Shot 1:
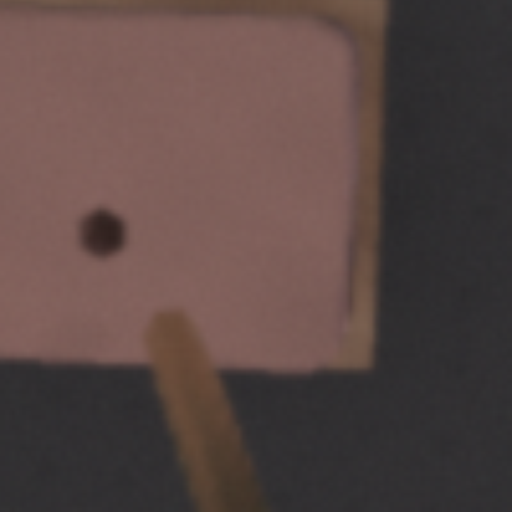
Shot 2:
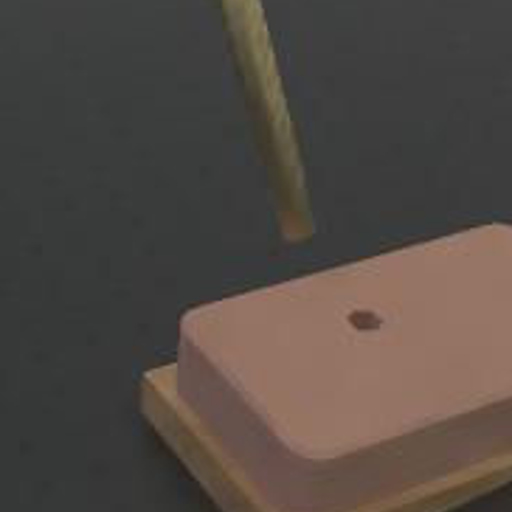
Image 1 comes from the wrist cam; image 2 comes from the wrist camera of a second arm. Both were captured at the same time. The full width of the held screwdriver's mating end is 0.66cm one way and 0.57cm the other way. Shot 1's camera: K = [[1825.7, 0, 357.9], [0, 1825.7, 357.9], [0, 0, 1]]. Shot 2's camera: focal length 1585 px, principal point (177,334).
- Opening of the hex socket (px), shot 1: (102,233)
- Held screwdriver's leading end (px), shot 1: (170,331)
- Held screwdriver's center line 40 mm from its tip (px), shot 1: (224,489)
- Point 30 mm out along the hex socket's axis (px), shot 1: (48,277)
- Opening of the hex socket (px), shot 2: (365,320)
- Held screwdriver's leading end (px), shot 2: (299,232)
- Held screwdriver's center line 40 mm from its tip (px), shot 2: (245,28)
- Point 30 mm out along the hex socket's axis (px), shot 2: (392,178)
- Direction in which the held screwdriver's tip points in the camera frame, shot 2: [0.26, 0.77, 0.58]
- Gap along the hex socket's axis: 1.7 cm
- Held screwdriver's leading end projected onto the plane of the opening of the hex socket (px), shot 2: (287,310)
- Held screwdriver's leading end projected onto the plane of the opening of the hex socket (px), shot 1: (191,302)
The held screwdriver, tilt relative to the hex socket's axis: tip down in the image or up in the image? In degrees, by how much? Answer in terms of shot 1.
Up, 11 degrees
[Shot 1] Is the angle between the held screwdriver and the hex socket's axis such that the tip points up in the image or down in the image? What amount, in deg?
Up, 11 degrees
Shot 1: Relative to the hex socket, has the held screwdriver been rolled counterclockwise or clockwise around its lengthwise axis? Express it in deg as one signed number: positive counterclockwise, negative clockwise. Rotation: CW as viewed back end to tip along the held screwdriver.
-24
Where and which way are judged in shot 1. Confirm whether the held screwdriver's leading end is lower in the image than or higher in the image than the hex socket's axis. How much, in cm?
Lower, 0.9 cm
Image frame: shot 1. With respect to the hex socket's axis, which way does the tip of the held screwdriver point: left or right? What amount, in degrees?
Left, 16 degrees
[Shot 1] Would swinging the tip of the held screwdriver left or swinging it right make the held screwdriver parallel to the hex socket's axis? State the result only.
Right
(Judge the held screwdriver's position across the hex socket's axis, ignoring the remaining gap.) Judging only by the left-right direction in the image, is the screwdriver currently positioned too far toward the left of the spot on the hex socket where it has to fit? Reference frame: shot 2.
Yes
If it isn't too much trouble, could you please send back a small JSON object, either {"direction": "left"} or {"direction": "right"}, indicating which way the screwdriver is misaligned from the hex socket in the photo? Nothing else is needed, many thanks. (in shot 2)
{"direction": "left"}
